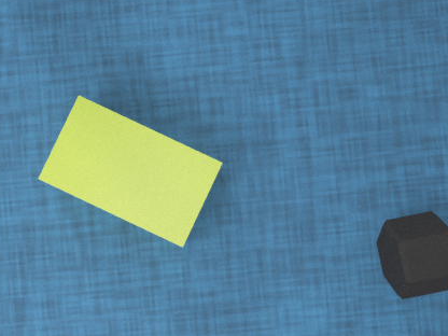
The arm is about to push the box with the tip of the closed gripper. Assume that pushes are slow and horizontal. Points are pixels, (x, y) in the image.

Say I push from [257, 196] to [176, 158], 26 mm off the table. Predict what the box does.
It slides, and turns counterclockwise by about 10° (seen from above).
